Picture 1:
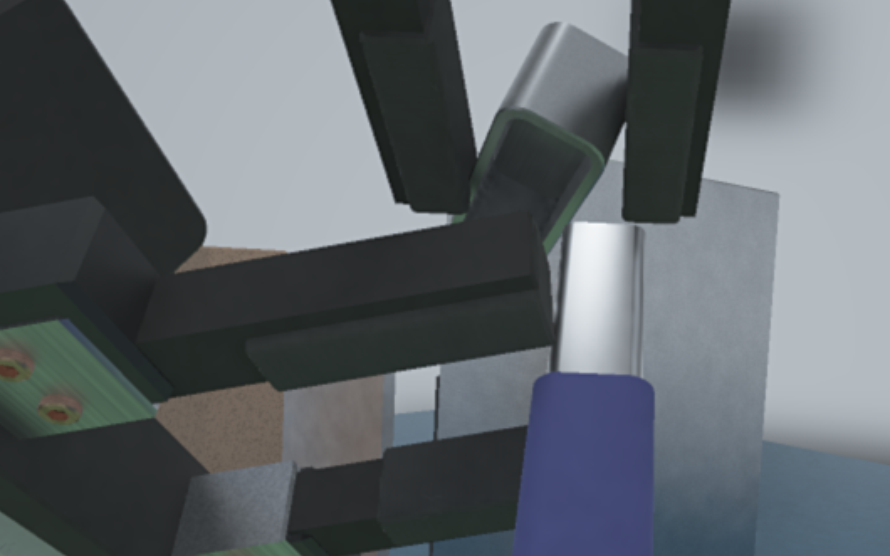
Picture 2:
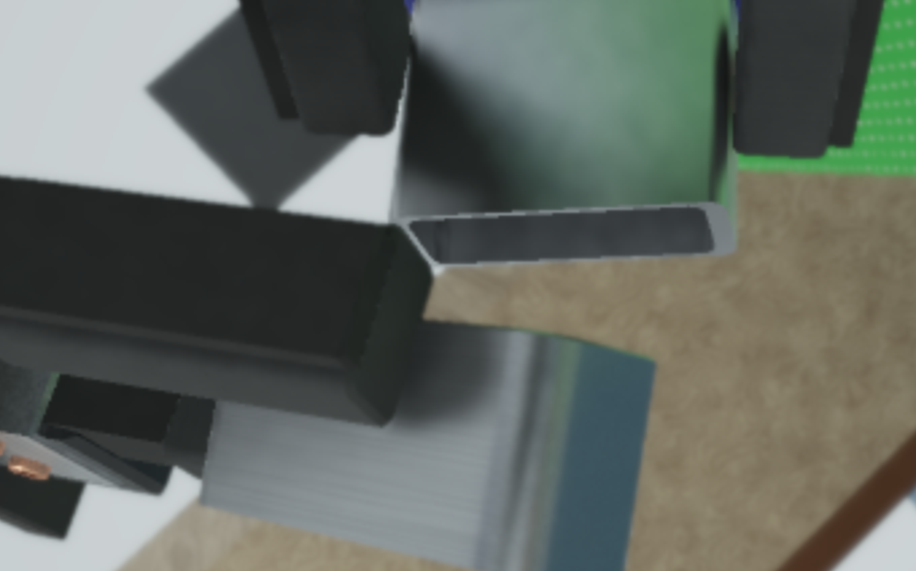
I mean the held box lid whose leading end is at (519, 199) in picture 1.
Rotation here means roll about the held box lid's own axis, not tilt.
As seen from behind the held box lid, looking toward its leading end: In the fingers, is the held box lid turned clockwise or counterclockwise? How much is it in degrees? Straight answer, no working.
counterclockwise, 21°

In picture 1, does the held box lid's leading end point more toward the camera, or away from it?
toward

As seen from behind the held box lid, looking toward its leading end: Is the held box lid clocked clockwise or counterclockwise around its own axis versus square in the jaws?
counterclockwise

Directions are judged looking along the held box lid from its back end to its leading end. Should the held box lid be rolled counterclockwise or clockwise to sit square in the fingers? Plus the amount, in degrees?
clockwise, 21°
